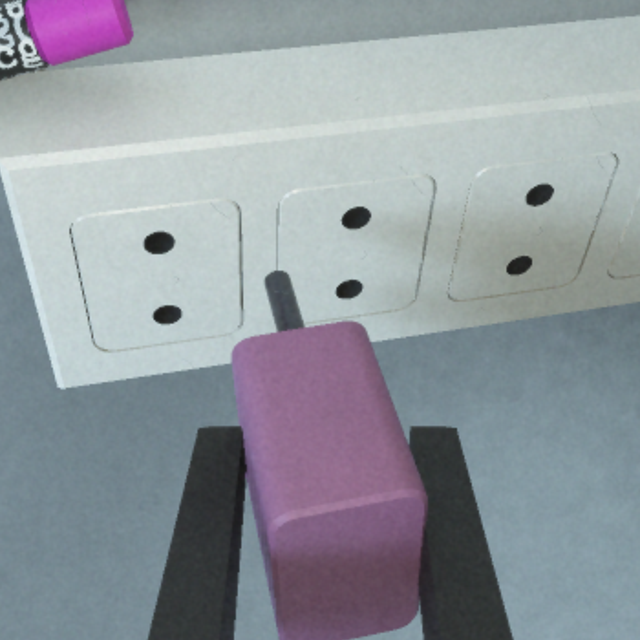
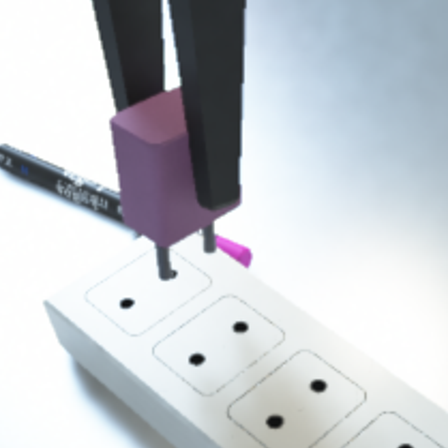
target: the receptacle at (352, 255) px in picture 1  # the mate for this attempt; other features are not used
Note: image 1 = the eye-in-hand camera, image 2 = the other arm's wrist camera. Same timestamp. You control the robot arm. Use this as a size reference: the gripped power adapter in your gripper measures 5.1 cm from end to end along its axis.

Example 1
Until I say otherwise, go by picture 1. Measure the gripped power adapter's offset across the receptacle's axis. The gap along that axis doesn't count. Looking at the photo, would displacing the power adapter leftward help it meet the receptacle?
No

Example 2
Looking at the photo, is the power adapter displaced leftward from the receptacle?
Yes

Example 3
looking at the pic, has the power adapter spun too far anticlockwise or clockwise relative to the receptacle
anticlockwise

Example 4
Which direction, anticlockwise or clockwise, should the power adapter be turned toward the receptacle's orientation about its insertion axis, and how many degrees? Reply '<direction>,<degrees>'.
clockwise,2

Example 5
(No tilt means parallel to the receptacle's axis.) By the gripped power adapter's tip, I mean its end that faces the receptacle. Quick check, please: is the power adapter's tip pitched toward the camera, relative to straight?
No

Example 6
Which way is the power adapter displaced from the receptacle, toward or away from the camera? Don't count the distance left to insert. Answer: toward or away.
toward

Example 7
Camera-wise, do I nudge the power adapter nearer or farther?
farther

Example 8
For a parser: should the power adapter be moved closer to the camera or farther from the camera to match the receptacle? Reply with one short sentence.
It should be moved farther from the camera.
